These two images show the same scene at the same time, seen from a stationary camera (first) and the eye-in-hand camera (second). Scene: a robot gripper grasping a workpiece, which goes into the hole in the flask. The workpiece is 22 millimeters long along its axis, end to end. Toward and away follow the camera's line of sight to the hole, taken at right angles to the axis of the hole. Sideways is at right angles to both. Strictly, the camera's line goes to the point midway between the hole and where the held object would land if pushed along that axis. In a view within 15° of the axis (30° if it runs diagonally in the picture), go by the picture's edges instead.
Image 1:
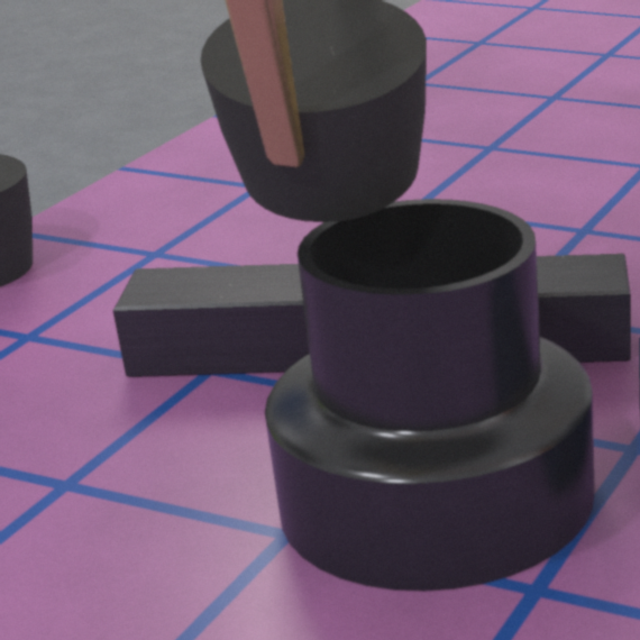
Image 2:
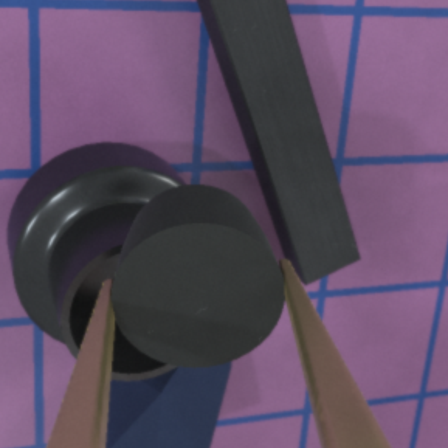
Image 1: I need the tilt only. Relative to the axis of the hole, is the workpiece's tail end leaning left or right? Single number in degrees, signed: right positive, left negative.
-1
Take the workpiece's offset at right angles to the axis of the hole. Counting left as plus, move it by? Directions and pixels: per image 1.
-13 mm
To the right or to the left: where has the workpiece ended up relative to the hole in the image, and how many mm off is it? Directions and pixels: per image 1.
To the left, 13 mm
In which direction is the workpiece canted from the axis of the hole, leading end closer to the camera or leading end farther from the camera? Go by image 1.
farther
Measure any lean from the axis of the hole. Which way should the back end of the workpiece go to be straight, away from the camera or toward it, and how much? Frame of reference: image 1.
Away from the camera, 15 degrees.
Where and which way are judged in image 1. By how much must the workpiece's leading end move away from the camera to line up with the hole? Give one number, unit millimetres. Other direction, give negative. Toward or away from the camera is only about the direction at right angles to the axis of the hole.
-19
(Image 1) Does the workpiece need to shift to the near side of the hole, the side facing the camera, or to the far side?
near
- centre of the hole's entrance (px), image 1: (417, 243)
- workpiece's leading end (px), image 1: (331, 168)
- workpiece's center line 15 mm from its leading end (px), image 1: (320, 90)
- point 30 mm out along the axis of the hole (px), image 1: (401, 55)
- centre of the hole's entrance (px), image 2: (140, 312)
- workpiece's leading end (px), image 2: (194, 241)
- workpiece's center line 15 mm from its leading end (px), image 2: (197, 278)
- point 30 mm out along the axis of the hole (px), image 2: (172, 383)
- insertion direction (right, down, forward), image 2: [-0.30, -0.37, 0.88]
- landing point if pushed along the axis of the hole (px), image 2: (186, 230)
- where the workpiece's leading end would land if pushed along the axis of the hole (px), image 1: (335, 204)
